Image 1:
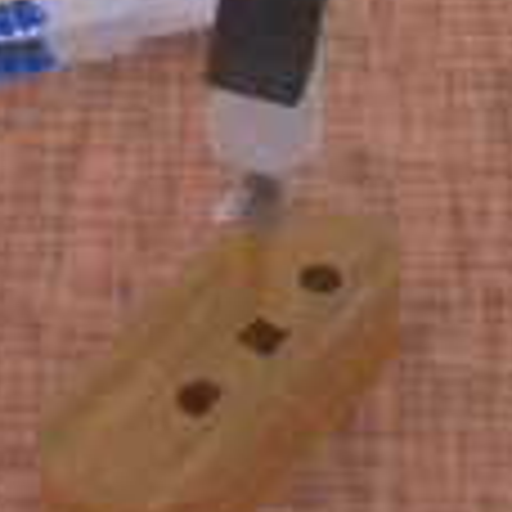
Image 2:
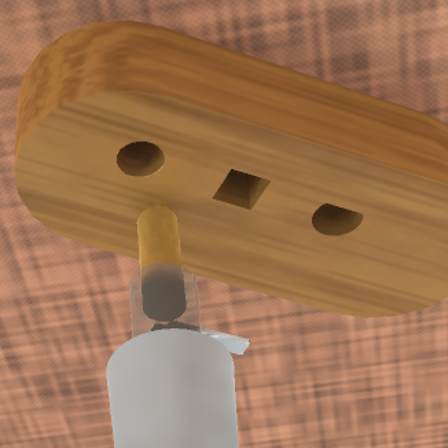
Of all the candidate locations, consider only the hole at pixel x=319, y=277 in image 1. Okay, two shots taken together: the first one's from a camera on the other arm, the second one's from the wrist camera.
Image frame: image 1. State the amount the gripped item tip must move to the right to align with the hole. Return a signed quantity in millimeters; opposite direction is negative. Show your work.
Leading end at x=254, y=272, hole at x=319, y=277
Gap along the axis ≈ 1.1 mm
Pushed straight in, it lands at x=253, y=278
Its miss has a component of 65.7 px to the left
Scale that way ≈ 8.4 px/mm
Offset = 65.7 / 8.4 = 7.8 mm
=> 7.8
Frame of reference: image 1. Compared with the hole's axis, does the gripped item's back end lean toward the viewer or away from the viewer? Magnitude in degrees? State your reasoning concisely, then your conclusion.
If it were straight, the gripped item would be seen about 45° from end-on
It's seen about 45° from end-on
Its back end leans 45 - 45 = 0°
=> 0°
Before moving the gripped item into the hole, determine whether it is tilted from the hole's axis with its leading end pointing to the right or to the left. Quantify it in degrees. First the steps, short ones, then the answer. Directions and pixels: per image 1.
Leading end at x=254, y=272
20 mm back along its center line: x=262, y=148
If it were straight, that would be at x=258, y=146
The difference has a component of 4.9 px to the right
At about 8.89 px/mm, that's 4.9 / 8.89 = 0.6 mm
Its back end leans asin(0.6 / 20) = 2° that way, so its leading end points to the left
=> 2° left
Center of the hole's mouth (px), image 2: x=140, y=159
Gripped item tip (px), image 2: x=156, y=216
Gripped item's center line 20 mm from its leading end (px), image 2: x=168, y=354
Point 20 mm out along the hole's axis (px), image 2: x=148, y=300
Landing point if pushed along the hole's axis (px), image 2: x=156, y=209
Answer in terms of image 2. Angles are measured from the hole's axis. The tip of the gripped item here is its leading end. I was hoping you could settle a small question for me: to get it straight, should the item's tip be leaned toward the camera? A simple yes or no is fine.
Yes
